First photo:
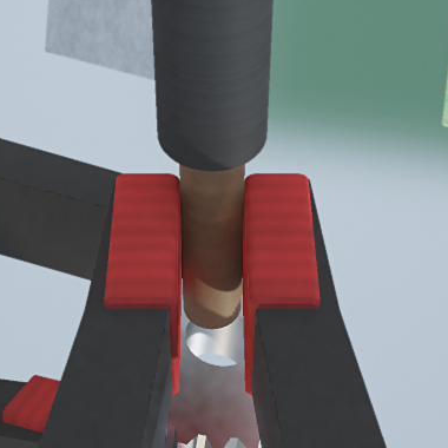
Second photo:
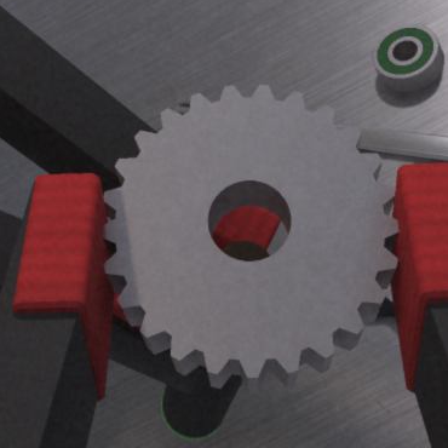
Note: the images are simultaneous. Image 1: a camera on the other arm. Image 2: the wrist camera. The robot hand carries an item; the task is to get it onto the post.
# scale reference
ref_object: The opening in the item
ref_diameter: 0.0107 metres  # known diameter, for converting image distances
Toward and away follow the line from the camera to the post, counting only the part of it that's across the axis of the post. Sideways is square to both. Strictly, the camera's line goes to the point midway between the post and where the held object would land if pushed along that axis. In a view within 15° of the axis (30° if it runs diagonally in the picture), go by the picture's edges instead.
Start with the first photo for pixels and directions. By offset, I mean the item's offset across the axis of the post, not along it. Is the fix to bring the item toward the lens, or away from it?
Away from the lens, 0.7 mm.
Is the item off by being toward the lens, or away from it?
Toward the lens, 0.7 mm.
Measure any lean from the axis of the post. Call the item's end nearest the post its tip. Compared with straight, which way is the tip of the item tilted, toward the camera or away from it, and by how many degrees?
Away from the camera, 6°
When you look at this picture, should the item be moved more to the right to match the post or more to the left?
left
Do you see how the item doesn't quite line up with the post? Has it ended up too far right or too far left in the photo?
It's ended up too far right.
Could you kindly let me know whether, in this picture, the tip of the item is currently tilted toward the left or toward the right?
The tip is tilted toward the right.
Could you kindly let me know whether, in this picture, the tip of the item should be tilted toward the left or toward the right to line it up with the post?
The tip should be tilted toward the left.
